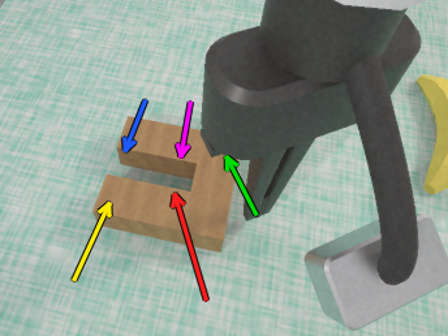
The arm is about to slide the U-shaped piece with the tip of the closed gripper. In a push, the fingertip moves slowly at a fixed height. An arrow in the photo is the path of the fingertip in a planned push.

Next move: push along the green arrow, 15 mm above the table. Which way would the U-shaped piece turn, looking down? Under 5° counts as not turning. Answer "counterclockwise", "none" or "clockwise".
counterclockwise
